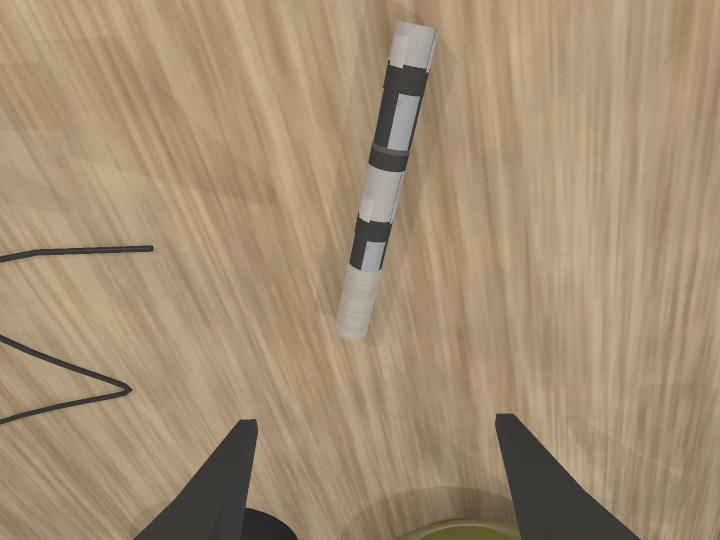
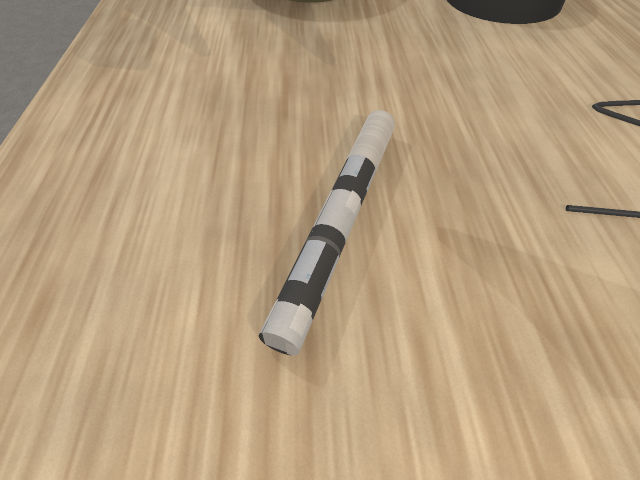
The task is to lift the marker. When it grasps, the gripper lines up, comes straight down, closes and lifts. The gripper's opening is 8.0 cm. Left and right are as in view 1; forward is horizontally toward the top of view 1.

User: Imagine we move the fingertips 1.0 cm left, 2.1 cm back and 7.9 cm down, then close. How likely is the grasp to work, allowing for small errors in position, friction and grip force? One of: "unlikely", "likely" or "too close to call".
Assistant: too close to call

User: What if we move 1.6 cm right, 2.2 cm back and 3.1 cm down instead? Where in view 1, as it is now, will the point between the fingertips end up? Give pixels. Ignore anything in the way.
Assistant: (412, 399)

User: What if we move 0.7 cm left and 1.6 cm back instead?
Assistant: (353, 452)

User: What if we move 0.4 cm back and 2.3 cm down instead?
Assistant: (374, 382)
